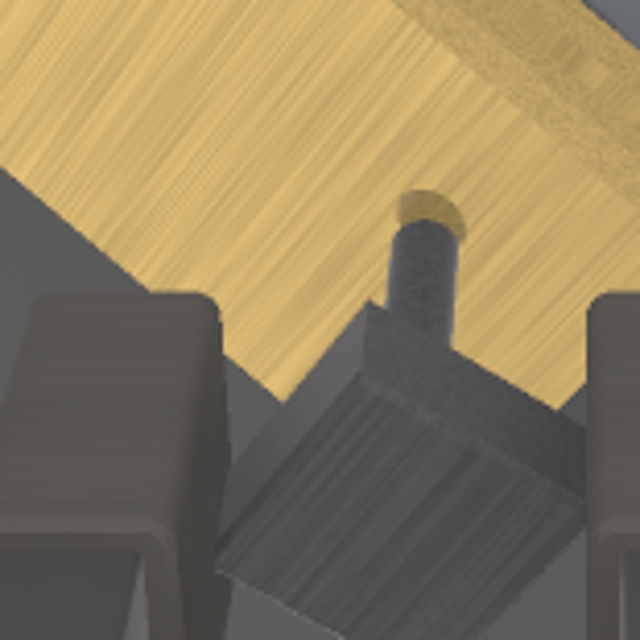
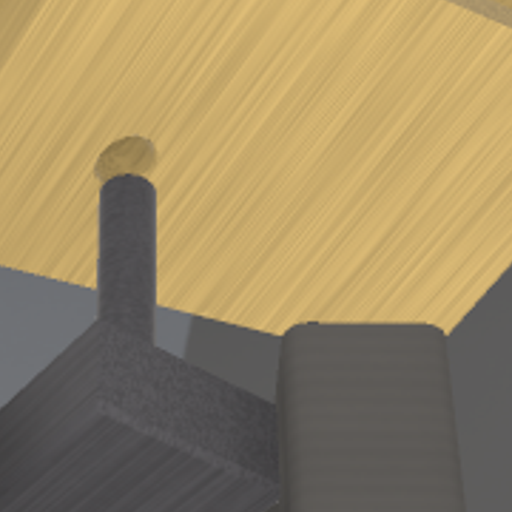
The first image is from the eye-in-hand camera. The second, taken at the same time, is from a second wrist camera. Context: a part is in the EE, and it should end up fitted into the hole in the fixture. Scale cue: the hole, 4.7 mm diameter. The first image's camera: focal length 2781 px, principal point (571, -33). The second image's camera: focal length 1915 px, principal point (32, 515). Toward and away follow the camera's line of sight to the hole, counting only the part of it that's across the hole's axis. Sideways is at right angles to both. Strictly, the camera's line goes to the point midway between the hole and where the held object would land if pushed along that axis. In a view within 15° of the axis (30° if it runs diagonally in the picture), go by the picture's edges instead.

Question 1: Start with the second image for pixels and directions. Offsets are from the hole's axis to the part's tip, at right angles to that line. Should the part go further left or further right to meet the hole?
right
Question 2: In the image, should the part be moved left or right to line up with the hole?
Right
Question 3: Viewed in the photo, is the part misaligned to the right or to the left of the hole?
Left
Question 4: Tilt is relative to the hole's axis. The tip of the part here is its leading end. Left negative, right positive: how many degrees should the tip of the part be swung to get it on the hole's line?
-20.3°
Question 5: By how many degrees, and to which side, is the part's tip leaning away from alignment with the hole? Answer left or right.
20.3 degrees, right
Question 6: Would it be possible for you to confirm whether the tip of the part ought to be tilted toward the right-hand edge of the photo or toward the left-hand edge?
It ought to be tilted toward the left-hand edge.
